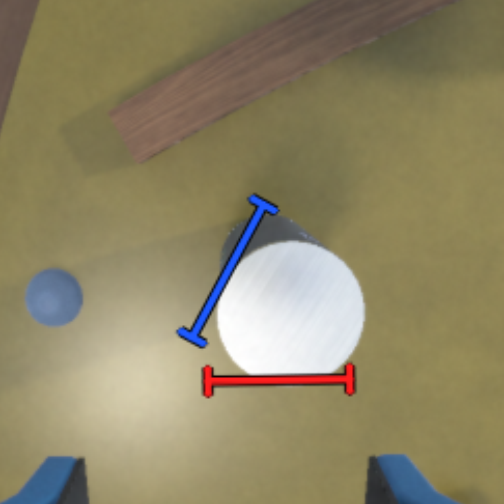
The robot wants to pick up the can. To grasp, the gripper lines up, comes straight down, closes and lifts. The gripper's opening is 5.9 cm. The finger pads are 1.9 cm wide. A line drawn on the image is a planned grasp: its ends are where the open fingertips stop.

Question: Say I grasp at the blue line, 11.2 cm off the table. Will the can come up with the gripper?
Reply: No
